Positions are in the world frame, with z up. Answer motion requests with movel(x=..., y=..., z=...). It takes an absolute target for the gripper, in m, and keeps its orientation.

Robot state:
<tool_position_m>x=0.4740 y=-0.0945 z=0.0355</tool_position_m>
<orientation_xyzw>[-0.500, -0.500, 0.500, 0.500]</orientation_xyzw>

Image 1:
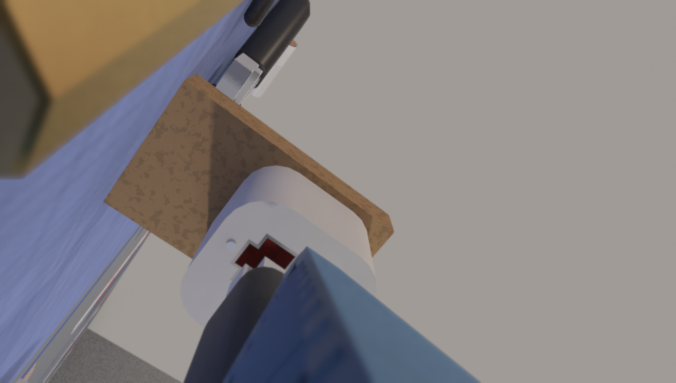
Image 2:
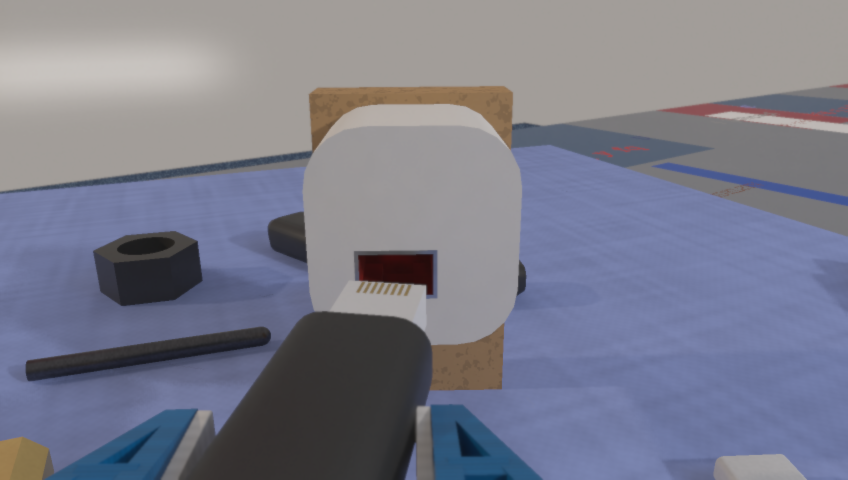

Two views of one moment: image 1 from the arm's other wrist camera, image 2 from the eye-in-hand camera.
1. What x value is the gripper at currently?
0.4740 m
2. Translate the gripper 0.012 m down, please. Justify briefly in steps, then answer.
Now at x=0.4740 y=-0.0945 z=0.0355
Move by x=0.0000 y=0.0000 z=-0.0120
x: 0.4740 + 0.0000 = 0.4740
y: -0.0945 + 0.0000 = -0.0945
z: 0.0355 - 0.0120 = 0.0235
So: movel(x=0.4740, y=-0.0945, z=0.0235)
